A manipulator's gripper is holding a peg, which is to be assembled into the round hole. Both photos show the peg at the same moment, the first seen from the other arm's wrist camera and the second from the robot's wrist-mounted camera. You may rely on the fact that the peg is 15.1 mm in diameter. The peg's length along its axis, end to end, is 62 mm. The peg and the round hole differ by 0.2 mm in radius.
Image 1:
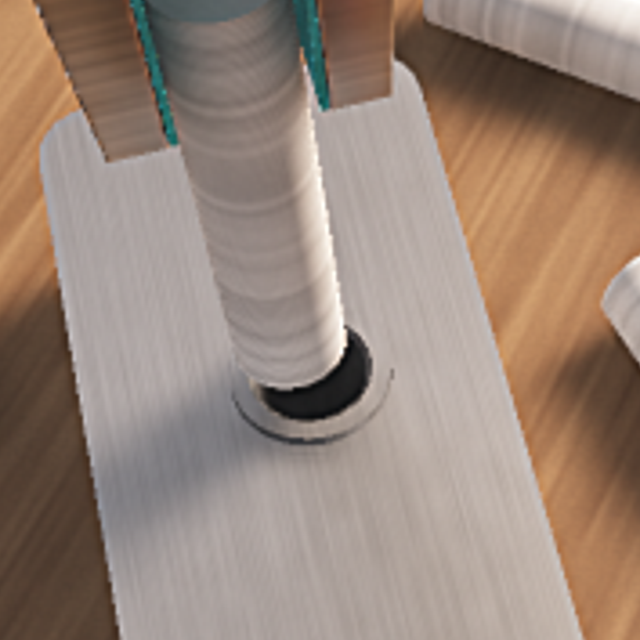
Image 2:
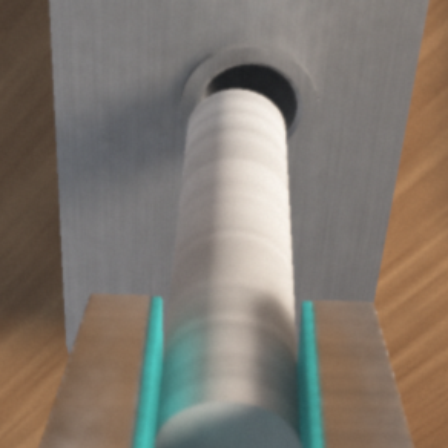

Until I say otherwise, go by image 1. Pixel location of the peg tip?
[288, 340]
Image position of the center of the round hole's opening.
[309, 369]
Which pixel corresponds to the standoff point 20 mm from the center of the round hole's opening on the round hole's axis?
[293, 277]
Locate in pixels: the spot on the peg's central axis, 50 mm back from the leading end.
[230, 57]
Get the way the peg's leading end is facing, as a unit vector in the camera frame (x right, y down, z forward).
[0.04, 0.40, 0.91]
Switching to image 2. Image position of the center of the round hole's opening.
[249, 109]
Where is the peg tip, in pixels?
[236, 132]
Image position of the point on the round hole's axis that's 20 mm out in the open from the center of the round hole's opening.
[249, 180]
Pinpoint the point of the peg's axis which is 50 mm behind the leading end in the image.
[229, 367]
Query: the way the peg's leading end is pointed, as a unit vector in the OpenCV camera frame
[0.03, -0.55, 0.84]
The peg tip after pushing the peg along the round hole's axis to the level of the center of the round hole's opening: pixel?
[236, 108]
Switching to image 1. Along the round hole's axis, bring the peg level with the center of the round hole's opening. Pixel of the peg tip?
[295, 372]
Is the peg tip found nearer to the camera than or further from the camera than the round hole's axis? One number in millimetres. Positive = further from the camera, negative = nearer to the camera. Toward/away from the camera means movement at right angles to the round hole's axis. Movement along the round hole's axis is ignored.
0.0
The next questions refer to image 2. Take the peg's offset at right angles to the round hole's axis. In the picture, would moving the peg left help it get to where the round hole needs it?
No
